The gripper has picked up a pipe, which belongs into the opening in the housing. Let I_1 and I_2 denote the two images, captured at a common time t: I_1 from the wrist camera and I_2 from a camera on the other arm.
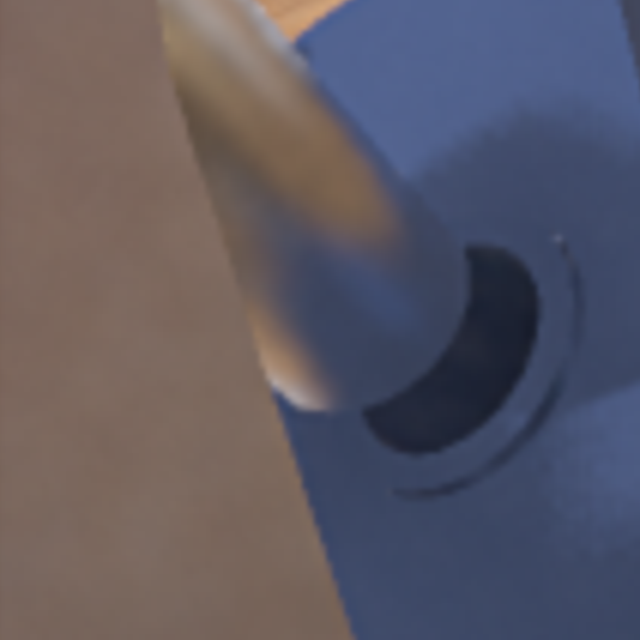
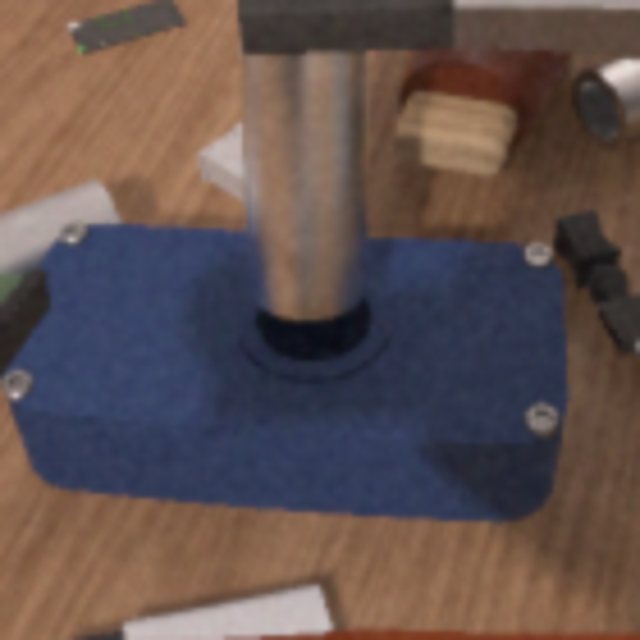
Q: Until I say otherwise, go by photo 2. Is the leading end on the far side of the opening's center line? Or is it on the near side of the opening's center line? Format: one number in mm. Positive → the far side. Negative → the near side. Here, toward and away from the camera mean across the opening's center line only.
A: -2
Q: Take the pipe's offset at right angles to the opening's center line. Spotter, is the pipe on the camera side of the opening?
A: Yes
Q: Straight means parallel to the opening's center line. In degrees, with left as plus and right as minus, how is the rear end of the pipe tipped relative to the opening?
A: -2°
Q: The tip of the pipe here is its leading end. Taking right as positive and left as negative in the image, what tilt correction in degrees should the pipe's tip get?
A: 2°
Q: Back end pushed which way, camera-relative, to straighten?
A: Toward the camera.
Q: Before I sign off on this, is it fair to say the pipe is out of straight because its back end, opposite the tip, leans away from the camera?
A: Yes
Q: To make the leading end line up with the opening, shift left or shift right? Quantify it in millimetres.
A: right, 1 mm
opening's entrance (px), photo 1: (446, 347)
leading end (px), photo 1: (364, 310)
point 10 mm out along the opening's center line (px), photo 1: (384, 310)
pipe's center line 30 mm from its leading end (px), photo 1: (210, 148)
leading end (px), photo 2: (308, 287)
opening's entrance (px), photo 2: (314, 318)
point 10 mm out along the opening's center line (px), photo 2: (311, 285)
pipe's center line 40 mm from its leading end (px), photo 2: (304, 107)
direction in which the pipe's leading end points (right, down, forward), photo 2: [0.00, 0.92, 0.39]
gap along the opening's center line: 11 mm
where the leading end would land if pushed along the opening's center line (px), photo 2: (311, 324)
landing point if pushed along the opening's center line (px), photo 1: (432, 351)
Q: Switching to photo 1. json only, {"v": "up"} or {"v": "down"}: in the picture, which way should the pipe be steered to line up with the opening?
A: {"v": "up"}
